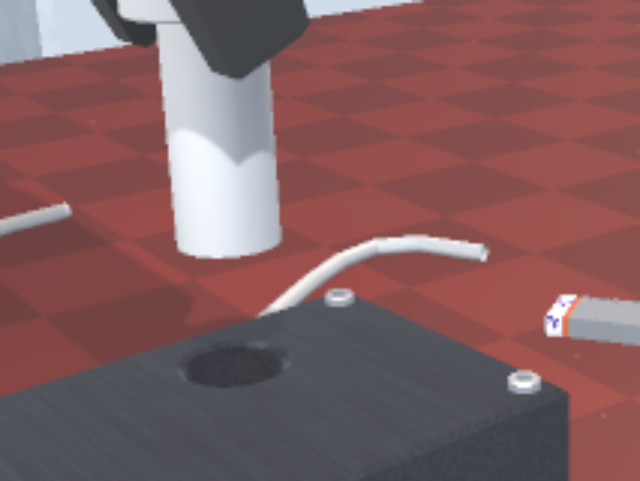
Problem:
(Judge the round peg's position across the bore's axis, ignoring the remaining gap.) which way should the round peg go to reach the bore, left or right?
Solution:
left

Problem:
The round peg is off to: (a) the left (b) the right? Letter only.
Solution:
b

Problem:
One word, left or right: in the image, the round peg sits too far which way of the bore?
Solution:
right
